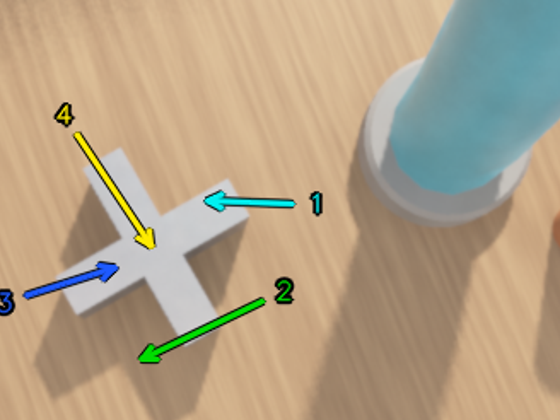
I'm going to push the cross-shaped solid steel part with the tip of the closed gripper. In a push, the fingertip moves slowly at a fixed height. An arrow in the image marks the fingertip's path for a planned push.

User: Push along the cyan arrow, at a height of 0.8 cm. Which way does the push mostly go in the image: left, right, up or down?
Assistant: left

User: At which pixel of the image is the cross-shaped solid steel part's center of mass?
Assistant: [153, 250]

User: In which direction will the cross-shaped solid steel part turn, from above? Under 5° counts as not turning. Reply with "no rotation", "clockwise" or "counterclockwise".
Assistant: counterclockwise
